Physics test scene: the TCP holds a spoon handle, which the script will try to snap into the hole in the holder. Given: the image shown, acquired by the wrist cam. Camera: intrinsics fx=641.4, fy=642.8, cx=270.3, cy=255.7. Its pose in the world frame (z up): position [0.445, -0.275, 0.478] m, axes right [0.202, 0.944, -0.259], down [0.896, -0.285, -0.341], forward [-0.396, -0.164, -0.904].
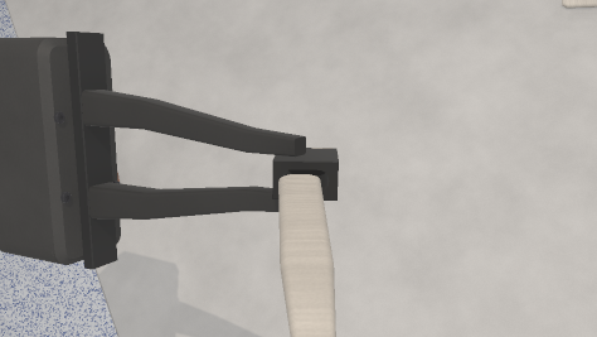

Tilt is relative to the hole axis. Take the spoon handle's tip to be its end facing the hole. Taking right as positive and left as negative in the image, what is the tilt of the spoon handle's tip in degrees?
-4°
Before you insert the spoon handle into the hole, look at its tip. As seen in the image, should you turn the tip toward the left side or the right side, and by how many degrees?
The right side, 4 degrees
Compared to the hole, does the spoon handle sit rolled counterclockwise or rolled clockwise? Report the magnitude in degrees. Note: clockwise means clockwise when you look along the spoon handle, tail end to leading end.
1 degree counterclockwise
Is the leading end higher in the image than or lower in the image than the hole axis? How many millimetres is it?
1 mm higher
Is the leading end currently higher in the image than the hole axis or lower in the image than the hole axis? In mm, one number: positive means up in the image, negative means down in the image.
1
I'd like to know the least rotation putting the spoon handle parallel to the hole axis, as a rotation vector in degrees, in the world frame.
[0, -14, 0]
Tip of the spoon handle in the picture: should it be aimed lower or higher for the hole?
lower
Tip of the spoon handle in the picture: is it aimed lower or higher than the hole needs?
higher
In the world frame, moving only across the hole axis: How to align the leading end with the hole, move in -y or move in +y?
+y
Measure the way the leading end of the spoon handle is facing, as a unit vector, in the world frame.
[-0.79, 0.00, -0.61]
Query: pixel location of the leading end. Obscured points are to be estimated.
(299, 178)
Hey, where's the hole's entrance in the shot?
(305, 180)
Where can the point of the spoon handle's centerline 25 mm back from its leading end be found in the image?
(301, 209)
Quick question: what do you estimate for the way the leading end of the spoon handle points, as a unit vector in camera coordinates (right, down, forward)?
[0.00, -0.50, 0.87]
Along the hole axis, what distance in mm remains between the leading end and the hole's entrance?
Hard to tell from nearly end-on: probably 0 to 17 mm. A side view would settle it.
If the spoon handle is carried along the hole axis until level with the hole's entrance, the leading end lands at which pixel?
(299, 177)
